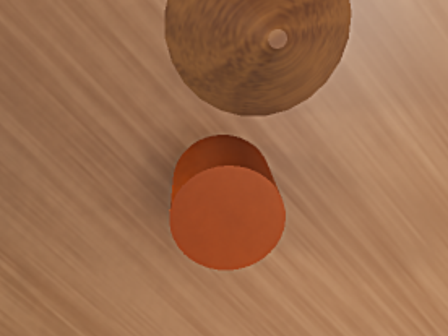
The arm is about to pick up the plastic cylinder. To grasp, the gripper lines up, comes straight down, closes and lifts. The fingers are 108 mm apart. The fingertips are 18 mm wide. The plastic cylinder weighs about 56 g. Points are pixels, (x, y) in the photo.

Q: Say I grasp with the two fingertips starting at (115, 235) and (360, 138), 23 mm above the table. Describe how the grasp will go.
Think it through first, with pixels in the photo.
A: Way in: clear.
The fingers overlap it by 17 mm from their tips.
Width at the pads: 44 mm
Once gripped, the pads press on it head-on.
Weight: about 56 g
Center of mass: (224, 199), 4 mm horizontally from the middle of where it's gripped
The pads can hold that.
Answer: It's held firmly, and lifts cleanly.
